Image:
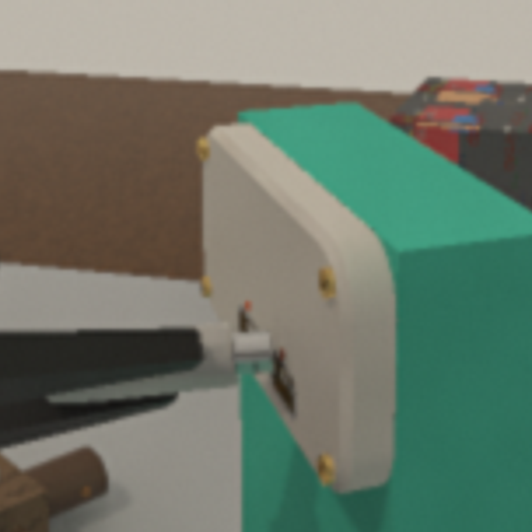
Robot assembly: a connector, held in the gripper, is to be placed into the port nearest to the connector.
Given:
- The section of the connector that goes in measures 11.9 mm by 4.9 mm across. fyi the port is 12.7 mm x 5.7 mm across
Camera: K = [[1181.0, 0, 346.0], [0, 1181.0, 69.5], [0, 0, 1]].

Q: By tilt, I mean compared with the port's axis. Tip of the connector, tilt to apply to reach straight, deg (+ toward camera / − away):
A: -17°
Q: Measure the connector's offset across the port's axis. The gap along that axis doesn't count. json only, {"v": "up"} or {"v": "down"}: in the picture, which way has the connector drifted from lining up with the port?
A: {"v": "up"}
